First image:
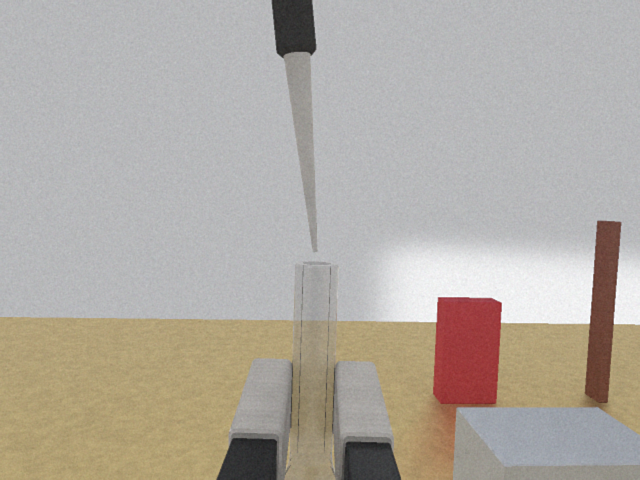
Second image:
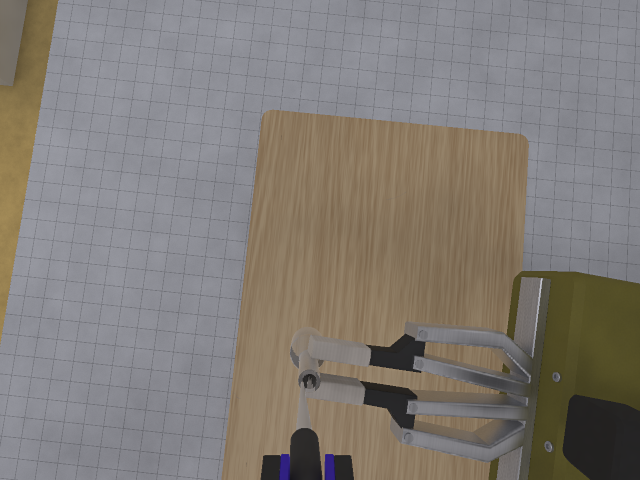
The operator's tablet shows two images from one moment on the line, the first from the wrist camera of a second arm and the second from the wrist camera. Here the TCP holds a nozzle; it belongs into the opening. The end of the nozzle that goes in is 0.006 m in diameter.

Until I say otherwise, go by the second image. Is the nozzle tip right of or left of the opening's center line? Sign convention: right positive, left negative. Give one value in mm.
-3.2
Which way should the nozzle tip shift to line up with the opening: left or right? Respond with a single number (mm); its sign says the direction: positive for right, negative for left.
3.2
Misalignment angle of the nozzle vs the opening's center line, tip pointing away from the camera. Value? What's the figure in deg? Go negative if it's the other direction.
-7
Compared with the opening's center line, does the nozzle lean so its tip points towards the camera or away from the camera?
towards
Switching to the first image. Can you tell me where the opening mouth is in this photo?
[317, 263]
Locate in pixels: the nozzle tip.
[315, 251]
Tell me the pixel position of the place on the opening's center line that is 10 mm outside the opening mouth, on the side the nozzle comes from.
[318, 219]
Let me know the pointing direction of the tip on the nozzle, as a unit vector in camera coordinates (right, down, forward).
[0.09, 0.99, 0.12]
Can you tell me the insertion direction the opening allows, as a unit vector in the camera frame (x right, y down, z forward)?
[-0.03, 1.00, 0.08]
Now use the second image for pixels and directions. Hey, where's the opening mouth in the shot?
[309, 381]
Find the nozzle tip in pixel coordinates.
[302, 382]
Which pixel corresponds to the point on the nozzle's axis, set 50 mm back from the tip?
[304, 449]
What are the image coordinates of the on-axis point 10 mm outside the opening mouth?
[309, 388]
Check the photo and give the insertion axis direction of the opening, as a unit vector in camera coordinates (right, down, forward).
[-0.01, 0.09, 1.00]
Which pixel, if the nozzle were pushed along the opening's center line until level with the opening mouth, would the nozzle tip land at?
[302, 381]
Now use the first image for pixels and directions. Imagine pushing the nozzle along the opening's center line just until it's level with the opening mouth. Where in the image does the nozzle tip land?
[314, 261]
